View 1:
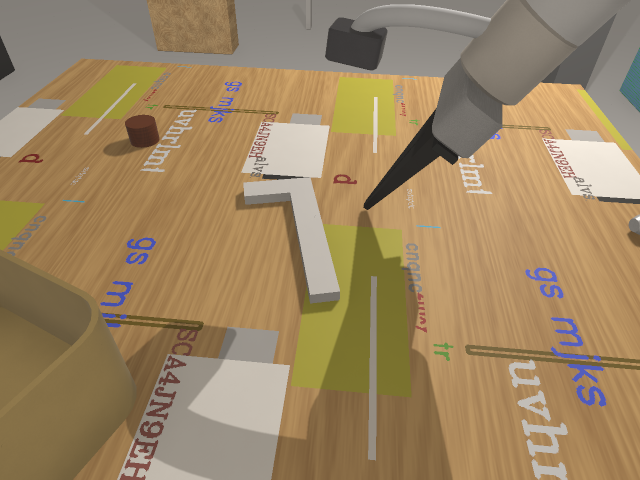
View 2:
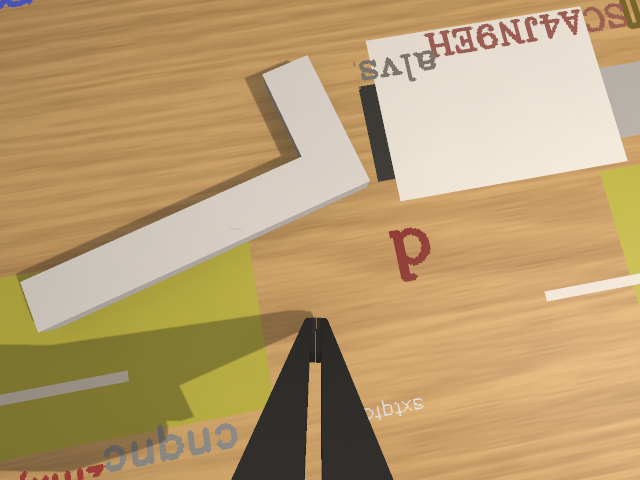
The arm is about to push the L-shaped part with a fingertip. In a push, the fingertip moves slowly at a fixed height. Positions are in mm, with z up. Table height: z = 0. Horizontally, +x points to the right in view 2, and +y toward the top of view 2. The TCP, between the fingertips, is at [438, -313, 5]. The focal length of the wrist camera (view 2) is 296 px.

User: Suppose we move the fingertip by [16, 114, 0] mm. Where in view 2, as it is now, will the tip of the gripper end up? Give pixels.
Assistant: [349, 82]

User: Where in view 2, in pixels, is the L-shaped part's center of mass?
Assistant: [227, 204]

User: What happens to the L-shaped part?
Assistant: It slides, and turns counterclockwise by about 20° (seen from above).
